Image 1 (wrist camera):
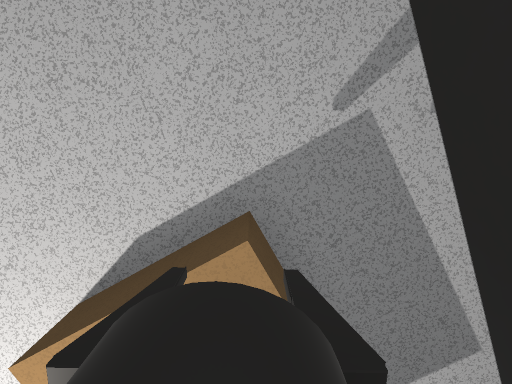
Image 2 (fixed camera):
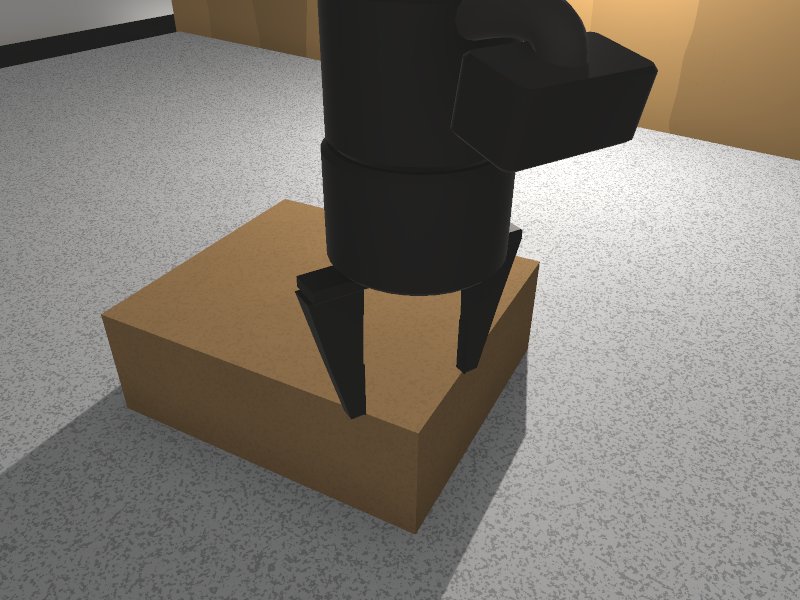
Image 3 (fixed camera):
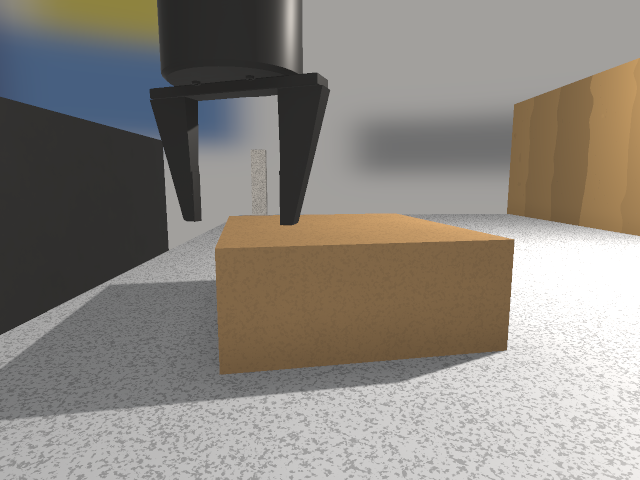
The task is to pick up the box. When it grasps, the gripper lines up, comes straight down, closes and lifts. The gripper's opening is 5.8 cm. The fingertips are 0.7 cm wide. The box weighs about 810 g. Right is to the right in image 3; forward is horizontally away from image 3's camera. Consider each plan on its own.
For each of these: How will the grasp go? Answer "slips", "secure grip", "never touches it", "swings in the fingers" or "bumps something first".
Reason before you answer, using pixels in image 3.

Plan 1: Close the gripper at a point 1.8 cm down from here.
Open fingertips: (199, 249) and (283, 255)
Their height above the table: 7.3 cm
Way in: clear.
The fingers overlap it by 0.5 cm from their tips.
They meet a corner or a slope.
That's too steep for friction to hold.
Answer: slips

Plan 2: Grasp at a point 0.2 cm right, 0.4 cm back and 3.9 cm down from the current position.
Open fingertips: (202, 284) and (286, 292)
Their height above the table: 5.1 cm
Way in: clear.
The fingers overlap it by 2.6 cm from their tips.
They meet a corner or a slope.
That's too steep for friction to hold.
Answer: slips
